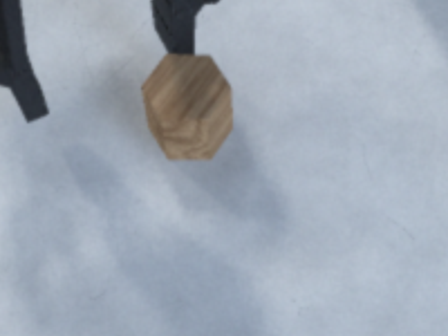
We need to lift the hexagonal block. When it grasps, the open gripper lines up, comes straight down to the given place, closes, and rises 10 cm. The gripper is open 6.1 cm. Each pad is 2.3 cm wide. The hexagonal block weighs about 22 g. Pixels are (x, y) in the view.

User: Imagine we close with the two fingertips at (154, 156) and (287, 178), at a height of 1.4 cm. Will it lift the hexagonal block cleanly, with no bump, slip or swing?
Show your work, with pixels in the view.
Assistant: Way in: a finger hits the hexagonal block at (155, 109).
Answer: No.
